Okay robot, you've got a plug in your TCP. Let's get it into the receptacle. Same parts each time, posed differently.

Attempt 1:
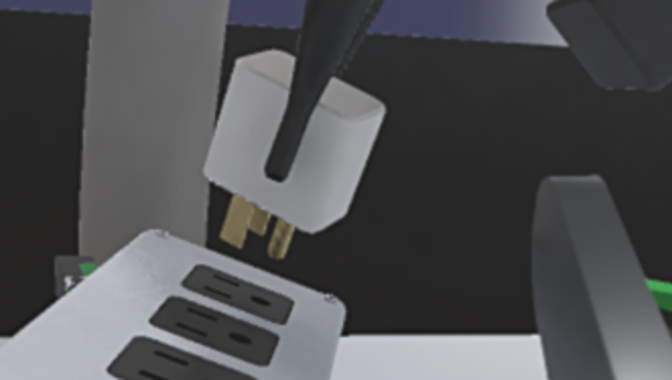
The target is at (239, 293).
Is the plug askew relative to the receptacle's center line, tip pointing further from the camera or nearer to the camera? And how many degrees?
further, 12°

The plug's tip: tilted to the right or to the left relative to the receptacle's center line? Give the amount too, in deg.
right, 1°

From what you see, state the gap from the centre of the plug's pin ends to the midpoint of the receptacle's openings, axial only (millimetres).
12 mm

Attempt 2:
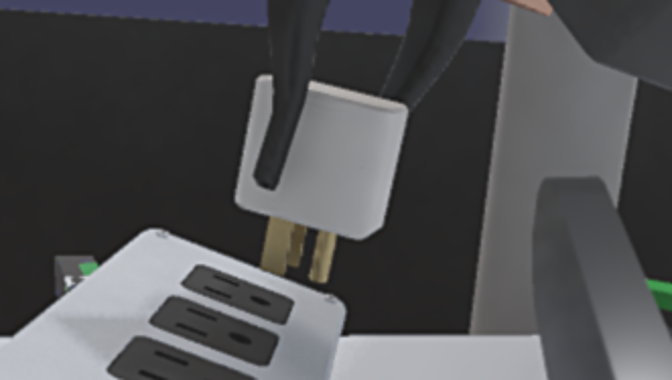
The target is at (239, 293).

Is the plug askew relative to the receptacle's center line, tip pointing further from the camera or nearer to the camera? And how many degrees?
0°

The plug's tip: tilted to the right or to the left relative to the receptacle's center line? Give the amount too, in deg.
right, 9°

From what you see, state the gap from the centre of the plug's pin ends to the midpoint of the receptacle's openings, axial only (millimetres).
11 mm

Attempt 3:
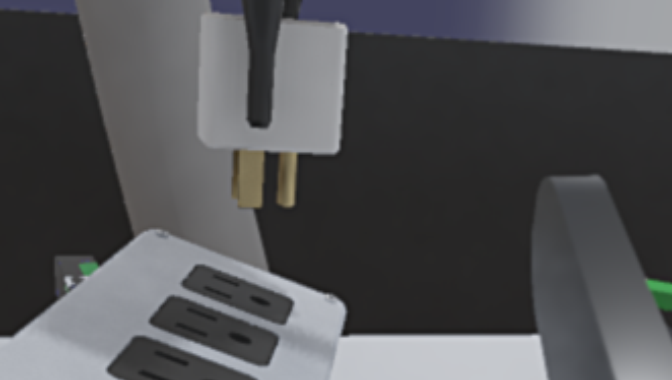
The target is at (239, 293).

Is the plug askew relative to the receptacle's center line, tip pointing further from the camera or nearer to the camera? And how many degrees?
nearer, 2°

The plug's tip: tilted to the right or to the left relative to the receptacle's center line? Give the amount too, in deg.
right, 17°

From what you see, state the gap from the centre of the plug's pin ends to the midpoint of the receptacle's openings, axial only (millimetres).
23 mm

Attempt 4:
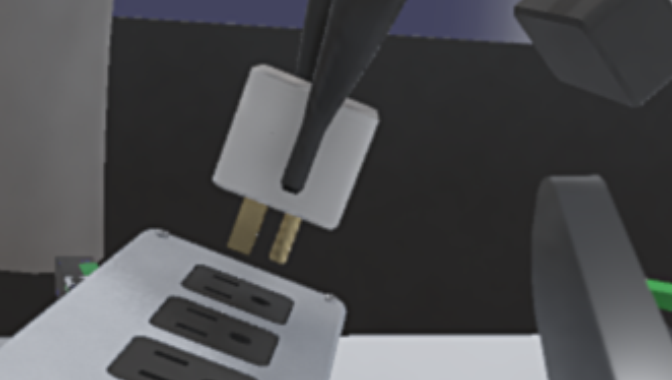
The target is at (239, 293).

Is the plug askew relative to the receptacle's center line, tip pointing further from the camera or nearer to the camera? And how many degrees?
nearer, 2°

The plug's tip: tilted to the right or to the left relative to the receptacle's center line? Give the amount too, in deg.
0°

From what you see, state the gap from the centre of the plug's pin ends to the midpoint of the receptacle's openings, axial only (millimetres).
8 mm

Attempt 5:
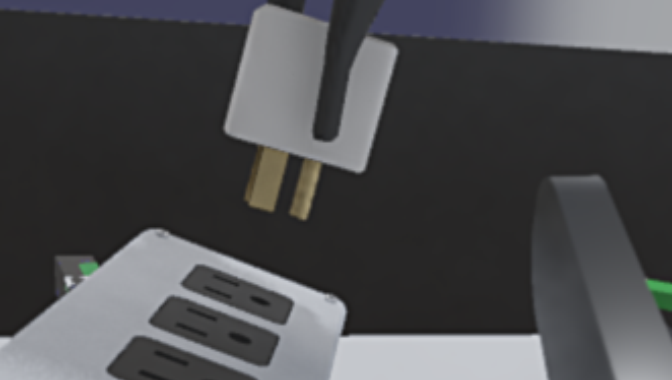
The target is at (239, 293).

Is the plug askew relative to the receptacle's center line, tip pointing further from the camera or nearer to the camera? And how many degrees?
nearer, 8°

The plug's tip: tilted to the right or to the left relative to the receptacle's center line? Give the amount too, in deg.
right, 5°

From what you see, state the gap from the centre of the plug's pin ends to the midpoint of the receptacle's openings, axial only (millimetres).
25 mm

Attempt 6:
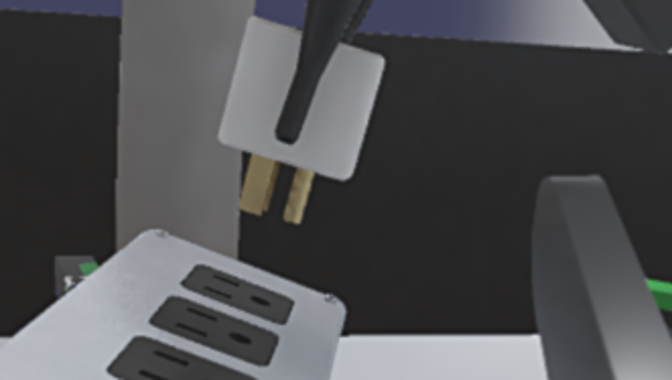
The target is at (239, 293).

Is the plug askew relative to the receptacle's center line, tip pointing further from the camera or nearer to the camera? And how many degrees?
nearer, 4°

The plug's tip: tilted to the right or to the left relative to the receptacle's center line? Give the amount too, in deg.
right, 5°

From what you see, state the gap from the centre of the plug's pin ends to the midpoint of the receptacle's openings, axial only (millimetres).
21 mm

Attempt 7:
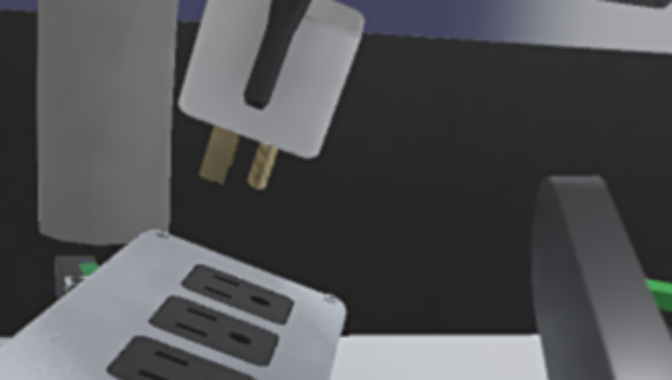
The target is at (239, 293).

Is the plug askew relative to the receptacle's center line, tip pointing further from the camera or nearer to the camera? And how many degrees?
further, 12°

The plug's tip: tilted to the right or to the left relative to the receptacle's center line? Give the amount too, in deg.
right, 1°

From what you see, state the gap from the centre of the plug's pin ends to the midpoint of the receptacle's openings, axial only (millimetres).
30 mm

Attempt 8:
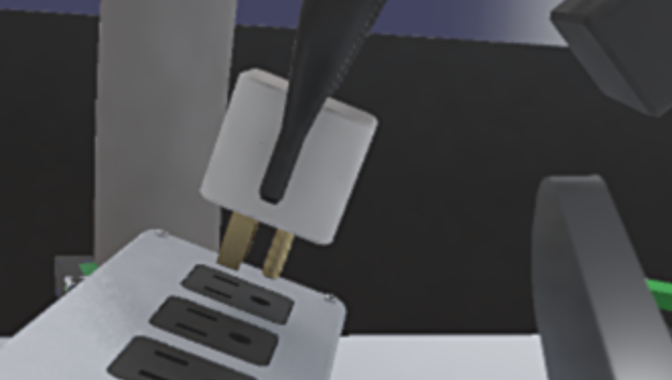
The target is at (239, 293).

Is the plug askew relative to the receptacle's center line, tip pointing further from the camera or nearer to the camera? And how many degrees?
0°

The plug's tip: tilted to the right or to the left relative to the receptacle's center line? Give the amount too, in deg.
0°

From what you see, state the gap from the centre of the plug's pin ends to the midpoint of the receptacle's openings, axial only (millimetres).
7 mm
